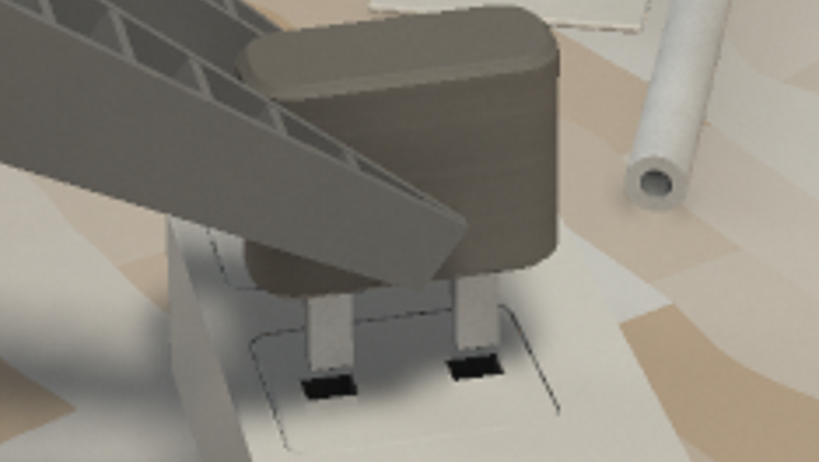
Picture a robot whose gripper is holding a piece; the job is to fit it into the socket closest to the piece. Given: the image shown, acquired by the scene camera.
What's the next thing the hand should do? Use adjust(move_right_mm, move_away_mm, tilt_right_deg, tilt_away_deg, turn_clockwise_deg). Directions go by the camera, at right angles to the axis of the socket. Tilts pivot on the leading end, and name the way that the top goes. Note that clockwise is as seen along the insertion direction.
adjust(0.0, 0.0, 0, 0, 0)
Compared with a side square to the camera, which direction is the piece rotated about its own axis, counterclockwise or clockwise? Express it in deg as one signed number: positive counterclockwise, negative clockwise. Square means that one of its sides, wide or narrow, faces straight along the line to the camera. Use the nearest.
13
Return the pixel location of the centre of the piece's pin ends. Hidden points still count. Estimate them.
(402, 352)
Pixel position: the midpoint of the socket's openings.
(402, 377)
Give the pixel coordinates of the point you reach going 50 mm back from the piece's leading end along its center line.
(397, 53)
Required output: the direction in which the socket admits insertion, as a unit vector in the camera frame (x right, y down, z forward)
[0.01, 0.90, 0.43]
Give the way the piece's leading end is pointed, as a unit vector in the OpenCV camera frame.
[0.02, 0.90, 0.43]
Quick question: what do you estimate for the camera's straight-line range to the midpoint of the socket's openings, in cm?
53.1 cm
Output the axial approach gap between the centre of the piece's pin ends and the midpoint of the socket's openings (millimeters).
4.3 mm
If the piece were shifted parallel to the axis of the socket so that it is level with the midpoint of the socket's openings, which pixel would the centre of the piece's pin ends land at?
(402, 377)
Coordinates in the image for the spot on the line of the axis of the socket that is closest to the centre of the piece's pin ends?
(402, 352)
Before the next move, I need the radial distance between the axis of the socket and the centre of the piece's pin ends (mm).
0.0 mm
